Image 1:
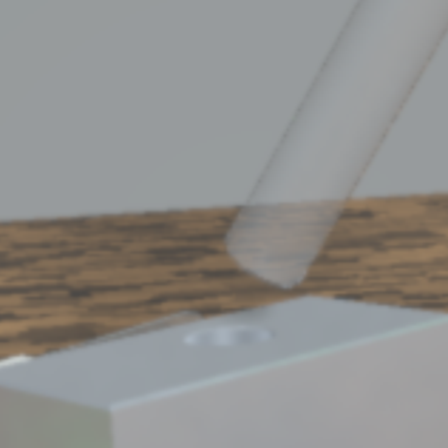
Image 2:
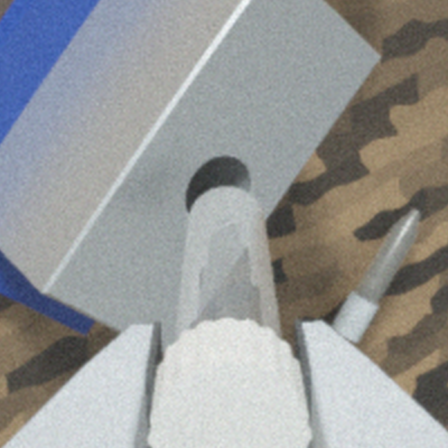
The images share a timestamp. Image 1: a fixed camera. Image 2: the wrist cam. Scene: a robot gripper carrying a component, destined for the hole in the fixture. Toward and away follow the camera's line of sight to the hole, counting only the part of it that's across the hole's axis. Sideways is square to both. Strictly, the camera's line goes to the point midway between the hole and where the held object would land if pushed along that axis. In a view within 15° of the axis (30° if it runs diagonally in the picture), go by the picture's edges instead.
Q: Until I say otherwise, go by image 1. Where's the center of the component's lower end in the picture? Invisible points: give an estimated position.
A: (260, 264)
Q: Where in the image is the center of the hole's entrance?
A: (229, 335)
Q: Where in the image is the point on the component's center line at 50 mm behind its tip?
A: (401, 16)
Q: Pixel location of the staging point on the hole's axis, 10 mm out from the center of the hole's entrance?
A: (226, 279)
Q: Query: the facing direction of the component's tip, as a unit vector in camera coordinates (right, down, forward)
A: [-0.46, 0.79, 0.39]
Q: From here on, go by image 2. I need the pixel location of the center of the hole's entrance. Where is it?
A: (219, 192)
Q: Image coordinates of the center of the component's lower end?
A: (226, 222)
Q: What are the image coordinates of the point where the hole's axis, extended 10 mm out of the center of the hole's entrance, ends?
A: (246, 210)
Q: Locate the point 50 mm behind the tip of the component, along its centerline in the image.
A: (227, 305)
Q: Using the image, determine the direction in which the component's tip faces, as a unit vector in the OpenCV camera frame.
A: [-0.02, -0.39, 0.92]
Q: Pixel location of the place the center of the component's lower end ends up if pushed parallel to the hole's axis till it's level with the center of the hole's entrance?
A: (194, 199)
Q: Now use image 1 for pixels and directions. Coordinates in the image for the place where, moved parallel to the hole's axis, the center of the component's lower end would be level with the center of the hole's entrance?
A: (264, 334)
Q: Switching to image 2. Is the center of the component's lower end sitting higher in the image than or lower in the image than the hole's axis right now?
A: Lower
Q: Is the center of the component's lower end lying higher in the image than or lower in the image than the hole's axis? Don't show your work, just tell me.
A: Lower
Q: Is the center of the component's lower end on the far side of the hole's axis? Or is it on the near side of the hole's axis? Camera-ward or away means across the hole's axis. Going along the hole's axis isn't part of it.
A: Near side
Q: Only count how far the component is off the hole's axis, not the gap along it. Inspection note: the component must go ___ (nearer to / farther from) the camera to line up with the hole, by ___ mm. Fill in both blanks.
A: Farther from, 4.6 mm
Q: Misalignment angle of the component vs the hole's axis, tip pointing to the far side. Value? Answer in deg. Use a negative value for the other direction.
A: 32
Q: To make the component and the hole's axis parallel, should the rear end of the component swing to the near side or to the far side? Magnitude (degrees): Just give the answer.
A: Far side, 32 deg
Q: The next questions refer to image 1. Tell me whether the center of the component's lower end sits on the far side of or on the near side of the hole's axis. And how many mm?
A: Near side, 0.6 mm
